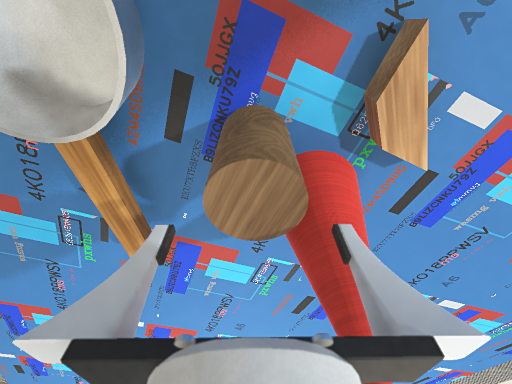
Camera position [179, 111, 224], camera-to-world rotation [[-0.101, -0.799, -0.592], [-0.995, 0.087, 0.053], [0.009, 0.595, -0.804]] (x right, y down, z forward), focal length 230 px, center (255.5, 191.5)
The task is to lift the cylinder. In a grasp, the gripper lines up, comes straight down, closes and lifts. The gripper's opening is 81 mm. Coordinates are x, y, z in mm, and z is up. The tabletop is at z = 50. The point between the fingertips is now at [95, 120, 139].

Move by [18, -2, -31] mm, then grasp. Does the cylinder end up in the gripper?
Yes

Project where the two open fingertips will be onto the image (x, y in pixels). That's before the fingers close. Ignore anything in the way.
[182, 166] and [323, 166]

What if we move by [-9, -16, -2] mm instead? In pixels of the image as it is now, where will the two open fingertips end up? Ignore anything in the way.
[210, 234] and [359, 233]

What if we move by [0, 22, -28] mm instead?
[152, 198] and [283, 197]

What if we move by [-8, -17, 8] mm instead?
[209, 247] and [369, 246]

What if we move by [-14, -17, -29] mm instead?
[219, 208] and [343, 207]

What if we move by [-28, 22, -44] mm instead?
[173, 214] and [282, 213]

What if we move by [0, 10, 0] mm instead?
[156, 229] and [312, 228]

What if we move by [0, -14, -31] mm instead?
[211, 189] and [341, 189]

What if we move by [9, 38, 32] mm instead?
[50, 277] and [258, 276]
